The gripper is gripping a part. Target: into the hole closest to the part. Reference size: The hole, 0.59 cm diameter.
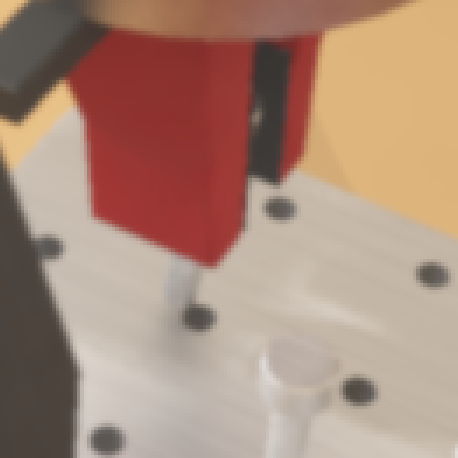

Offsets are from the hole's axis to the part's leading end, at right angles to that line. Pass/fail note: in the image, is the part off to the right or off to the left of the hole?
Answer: Off to the left
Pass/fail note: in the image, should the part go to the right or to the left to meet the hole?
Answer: To the right
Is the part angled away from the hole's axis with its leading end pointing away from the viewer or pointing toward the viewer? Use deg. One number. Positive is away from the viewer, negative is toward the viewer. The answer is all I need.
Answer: 5
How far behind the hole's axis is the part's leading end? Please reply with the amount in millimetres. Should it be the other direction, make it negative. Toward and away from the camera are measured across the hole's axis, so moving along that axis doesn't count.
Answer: 1.9
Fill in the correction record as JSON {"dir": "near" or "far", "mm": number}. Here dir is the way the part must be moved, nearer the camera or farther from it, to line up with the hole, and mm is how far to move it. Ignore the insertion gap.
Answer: {"dir": "near", "mm": 1.9}
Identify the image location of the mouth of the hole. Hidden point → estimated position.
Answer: (198, 317)
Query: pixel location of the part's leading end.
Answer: (179, 295)
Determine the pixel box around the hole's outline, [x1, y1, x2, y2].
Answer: [180, 304, 216, 331]
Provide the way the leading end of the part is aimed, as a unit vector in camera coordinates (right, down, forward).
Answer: [-0.16, 0.61, 0.78]
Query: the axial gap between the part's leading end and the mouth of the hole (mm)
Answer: 3.0 mm
